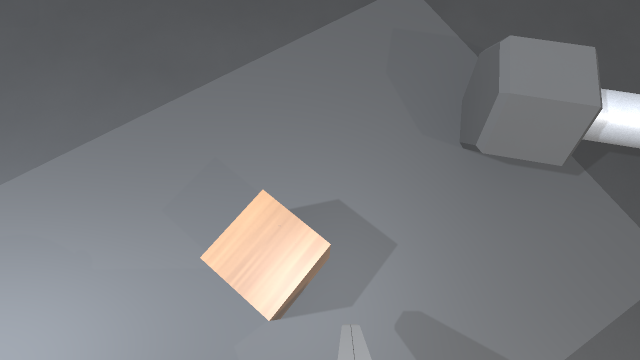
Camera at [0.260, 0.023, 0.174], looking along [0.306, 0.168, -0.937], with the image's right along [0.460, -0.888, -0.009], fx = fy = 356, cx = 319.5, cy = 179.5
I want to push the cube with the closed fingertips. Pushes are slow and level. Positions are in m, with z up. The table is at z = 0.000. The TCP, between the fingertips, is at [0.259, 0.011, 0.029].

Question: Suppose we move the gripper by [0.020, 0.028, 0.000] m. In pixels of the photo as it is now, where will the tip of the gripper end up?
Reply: [308, 249]

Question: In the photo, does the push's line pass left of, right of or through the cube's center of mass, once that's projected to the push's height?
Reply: Right of it

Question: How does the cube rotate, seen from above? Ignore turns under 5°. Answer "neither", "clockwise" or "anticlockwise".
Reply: anticlockwise
